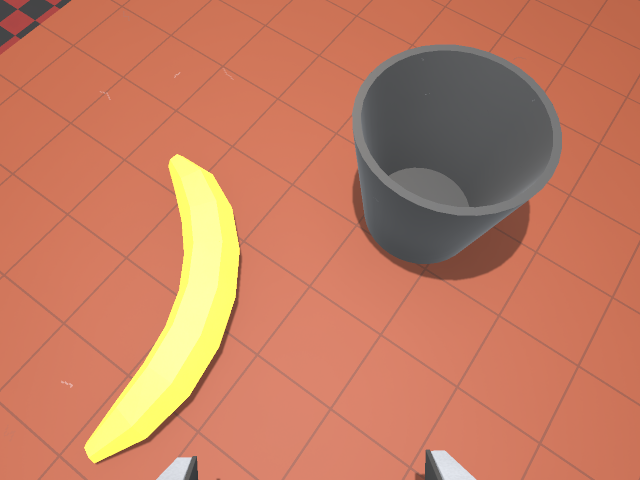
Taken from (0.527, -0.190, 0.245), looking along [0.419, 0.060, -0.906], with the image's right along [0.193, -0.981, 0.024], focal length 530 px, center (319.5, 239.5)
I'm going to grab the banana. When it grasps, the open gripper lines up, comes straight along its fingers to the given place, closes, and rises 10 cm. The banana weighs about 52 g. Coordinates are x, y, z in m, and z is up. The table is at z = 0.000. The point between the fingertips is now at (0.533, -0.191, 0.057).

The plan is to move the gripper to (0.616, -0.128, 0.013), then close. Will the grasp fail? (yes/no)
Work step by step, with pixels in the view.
Open fingertips: (137, 256) and (295, 254)
Their height above the table: 0.013 m
Way in: clear.
The fingers overlap it by 0.016 m from their tips.
Width at the pads: 0.025 m
Once gripped, the pads press on it about 5° from head-on.
Weight: about 52 g
Center of mass: (189, 291)
The pads can hold that.
Answer: no

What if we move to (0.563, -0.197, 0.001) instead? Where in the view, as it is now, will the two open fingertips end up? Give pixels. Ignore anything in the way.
(254, 404) and (420, 400)

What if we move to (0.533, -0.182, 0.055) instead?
(173, 465) and (397, 459)

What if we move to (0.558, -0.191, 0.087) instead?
(203, 377) and (454, 371)
